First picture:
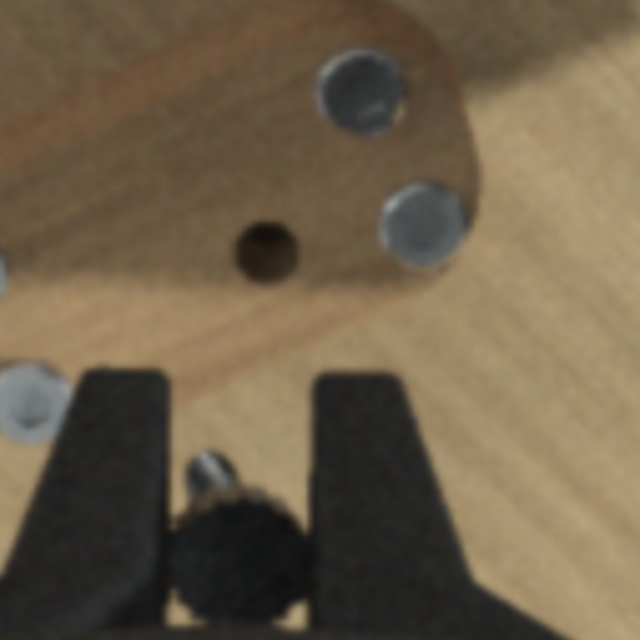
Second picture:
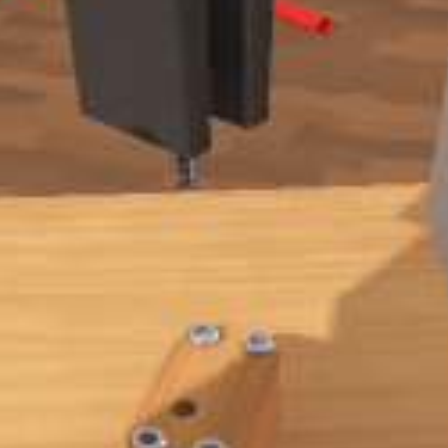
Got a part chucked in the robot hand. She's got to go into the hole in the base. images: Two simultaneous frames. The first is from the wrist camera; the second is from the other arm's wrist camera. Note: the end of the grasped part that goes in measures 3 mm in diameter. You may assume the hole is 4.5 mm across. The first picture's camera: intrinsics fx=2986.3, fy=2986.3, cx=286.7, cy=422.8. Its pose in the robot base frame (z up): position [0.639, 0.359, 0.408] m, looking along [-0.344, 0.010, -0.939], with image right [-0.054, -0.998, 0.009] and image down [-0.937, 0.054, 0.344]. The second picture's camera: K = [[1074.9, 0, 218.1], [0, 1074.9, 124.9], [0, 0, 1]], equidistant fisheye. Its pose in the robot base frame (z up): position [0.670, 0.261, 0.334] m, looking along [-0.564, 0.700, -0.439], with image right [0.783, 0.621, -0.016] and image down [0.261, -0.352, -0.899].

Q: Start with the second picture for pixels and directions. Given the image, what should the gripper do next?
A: Swing the part's tail end 8° to the far side, pivoting on its leading end. Move the part 2.0 mm left and 2.6 mm to the near side. Then guide it straight in.
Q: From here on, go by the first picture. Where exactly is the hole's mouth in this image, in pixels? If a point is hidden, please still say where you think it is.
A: [266, 253]
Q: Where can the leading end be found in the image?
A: [209, 476]
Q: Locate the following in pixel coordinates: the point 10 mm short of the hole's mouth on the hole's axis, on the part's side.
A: [267, 298]
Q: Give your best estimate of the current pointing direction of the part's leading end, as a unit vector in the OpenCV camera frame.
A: [-0.12, -0.26, 0.96]
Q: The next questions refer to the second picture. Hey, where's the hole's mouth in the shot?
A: [183, 408]
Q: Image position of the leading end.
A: [188, 186]
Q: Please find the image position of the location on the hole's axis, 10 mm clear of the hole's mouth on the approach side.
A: [181, 360]
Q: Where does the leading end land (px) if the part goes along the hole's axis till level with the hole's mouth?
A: [195, 397]
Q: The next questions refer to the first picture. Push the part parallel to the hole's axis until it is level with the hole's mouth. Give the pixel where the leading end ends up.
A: [218, 258]
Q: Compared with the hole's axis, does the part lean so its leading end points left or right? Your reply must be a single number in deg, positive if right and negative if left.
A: -6
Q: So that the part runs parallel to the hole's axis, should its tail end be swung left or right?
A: left
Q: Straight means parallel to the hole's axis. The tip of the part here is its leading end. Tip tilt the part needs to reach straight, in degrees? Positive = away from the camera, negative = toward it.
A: -5°
